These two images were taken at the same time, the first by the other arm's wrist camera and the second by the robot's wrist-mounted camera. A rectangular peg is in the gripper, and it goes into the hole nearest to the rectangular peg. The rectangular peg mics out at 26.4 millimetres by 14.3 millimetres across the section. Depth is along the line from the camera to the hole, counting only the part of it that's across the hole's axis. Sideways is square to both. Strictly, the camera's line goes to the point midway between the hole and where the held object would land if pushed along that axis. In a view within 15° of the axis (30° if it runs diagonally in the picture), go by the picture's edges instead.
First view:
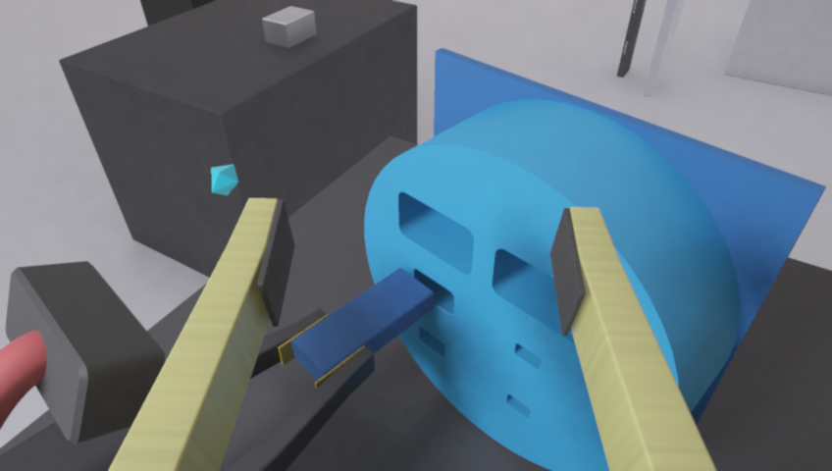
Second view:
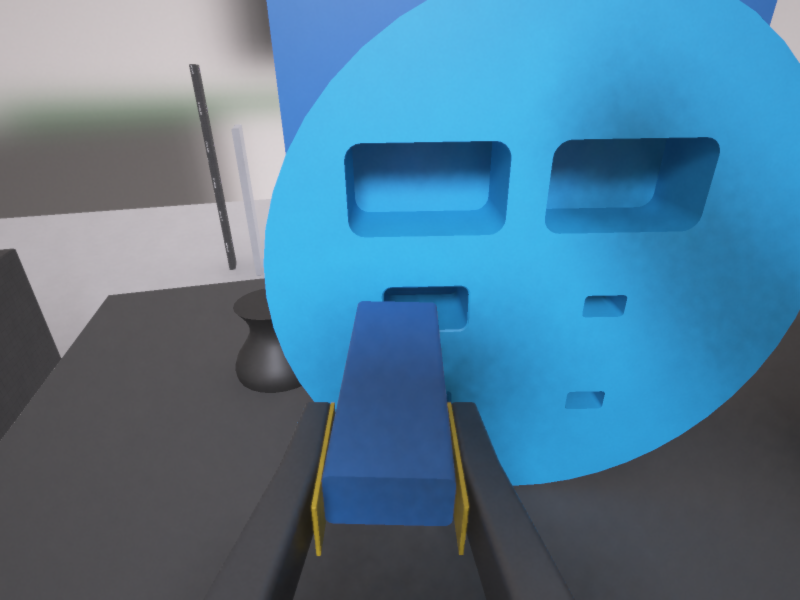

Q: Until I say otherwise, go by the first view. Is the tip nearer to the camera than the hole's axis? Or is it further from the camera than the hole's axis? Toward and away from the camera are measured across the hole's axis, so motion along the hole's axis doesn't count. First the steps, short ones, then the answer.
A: The first view: tip at [416, 288], hole at [432, 291]
The second view: tip at [397, 320], hole at [426, 309]
Let g be the gap along the axis, d the offset away from the first view's camera, and s the offset downward in the first view
s ≈ -6.7 mm
In the first view it looks 6.0 mm out along the axis: 0.85 g + 0.52 d + 0.01 s = 6.0
In the second view it looks -10.2 mm across the axis (right is positive): -0.67 d + 0.74 s = -10.2
Solving: g = 2.4 mm, d = 7.8 mm
=> Further
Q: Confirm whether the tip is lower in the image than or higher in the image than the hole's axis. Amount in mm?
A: Higher, 6.7 mm
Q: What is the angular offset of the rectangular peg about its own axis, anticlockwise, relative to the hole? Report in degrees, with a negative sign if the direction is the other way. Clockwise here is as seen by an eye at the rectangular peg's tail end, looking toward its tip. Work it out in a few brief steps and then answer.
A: Across its tip, its midline runs from [399, 275] to [433, 301]
Matched to the hole, that would run from [399, 276] to [433, 301]
So it's rolled about 2° clockwise
=> -2
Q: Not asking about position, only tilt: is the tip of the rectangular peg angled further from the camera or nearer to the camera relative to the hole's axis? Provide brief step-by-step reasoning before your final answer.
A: If it were straight, the rectangular peg would be seen about 60° from end-on
It's seen about 62° from end-on
Its tail end leans 62 - 60 = 2° further from the camera, so its tip points nearer to the camera
=> Nearer
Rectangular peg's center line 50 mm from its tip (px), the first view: [343, 340]
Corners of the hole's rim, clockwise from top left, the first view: [413, 267], [453, 294], [452, 316], [413, 289]
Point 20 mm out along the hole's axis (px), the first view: [405, 312]
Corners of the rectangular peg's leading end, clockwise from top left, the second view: [357, 300], [437, 302], [435, 338], [358, 337]
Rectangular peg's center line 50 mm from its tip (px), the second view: [392, 427]
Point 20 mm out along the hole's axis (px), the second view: [430, 340]
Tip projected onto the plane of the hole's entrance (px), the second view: [396, 316]
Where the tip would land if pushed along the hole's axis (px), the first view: [419, 286]
